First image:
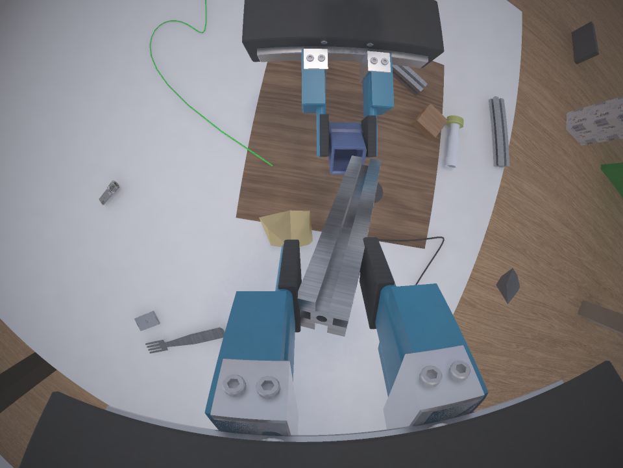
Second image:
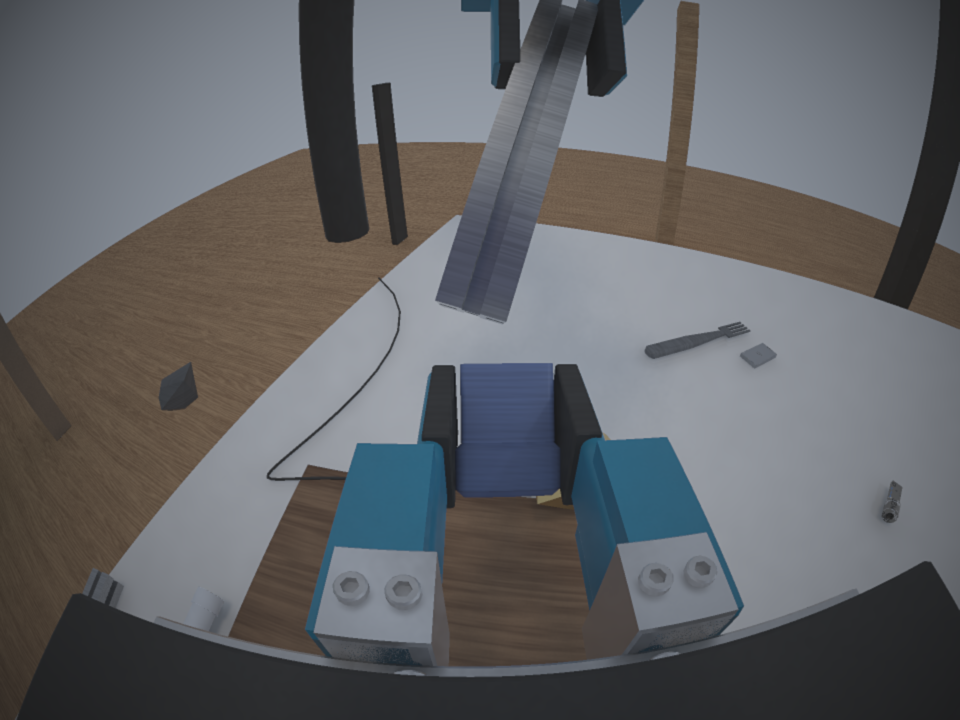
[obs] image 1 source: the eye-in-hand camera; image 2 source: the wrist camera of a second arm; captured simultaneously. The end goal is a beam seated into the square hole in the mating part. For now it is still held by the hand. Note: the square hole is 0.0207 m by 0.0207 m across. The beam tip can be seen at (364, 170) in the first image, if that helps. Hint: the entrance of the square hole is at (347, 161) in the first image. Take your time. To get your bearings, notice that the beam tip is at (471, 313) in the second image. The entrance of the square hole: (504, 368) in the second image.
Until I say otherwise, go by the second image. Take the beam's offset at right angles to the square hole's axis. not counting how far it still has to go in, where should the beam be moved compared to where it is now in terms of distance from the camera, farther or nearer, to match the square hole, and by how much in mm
farther, 4.8 mm
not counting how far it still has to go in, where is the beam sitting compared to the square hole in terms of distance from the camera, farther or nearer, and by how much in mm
nearer, 4.8 mm
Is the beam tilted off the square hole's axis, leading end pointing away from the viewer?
yes
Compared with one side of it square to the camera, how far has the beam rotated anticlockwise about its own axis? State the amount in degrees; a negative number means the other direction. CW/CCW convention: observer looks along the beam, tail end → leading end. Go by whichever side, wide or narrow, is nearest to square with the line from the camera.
-2
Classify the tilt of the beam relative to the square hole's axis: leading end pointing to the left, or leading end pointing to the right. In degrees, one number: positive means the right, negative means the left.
-18
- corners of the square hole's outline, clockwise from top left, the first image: (334, 150), (363, 150), (360, 172), (333, 172)
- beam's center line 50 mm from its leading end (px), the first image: (353, 213)
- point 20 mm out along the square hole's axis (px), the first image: (351, 179)
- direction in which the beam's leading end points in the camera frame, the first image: [0.28, -0.64, 0.71]
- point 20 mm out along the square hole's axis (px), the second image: (503, 303)
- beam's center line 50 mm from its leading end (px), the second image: (519, 160)
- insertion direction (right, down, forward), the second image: [0.01, 0.99, -0.14]
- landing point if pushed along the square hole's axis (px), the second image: (471, 367)
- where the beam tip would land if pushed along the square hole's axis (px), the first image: (361, 157)
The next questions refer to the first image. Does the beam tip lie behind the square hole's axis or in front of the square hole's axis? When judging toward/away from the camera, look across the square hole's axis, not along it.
in front
